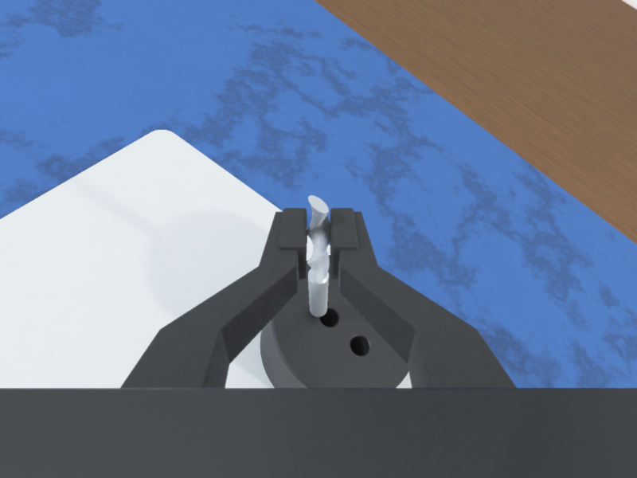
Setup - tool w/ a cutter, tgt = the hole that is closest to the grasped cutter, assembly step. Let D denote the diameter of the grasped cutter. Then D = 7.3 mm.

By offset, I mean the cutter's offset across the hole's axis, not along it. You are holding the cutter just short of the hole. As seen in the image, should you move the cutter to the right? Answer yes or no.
Yes
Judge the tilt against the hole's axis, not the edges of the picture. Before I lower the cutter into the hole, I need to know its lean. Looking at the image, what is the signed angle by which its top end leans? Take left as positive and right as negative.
15.3°
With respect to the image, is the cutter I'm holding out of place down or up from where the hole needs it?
up
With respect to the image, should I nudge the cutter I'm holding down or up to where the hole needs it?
down
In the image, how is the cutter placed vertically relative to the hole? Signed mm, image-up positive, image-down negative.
+1.7 mm
